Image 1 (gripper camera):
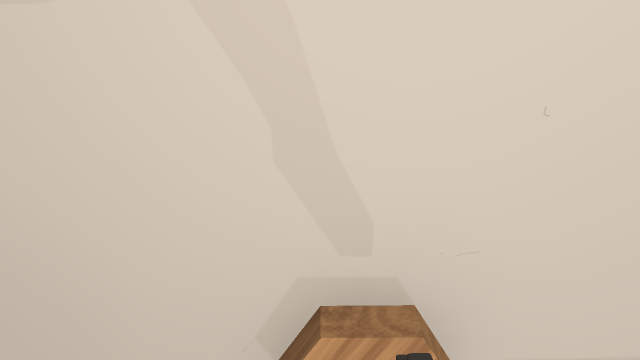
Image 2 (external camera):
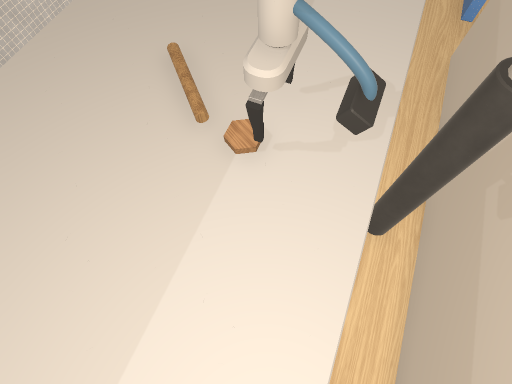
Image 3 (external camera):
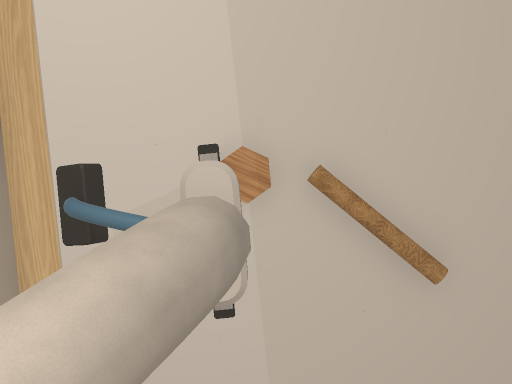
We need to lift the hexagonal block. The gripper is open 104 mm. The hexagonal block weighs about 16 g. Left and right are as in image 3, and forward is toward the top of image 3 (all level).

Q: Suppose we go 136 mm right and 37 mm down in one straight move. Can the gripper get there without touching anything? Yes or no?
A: No
